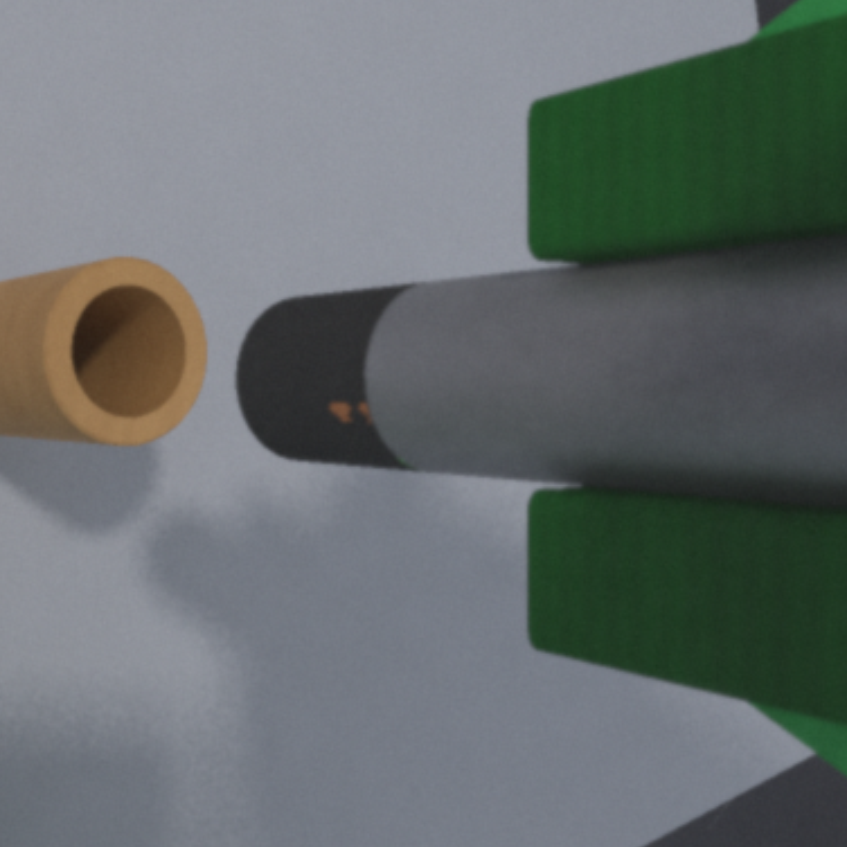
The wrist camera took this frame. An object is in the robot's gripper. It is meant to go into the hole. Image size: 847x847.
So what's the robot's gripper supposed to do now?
Shift the object 3 mm toward the top of the picture and 2 mm further from the camera. Then slide it straight in.
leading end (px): (300, 379)
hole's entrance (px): (130, 351)
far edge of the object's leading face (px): (364, 375)
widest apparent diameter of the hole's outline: 133 px
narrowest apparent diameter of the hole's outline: 114 px
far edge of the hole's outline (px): (186, 349)
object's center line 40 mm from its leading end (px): (767, 372)
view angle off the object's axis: 39°
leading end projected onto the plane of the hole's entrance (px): (116, 381)
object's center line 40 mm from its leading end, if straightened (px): (767, 371)
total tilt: 0°
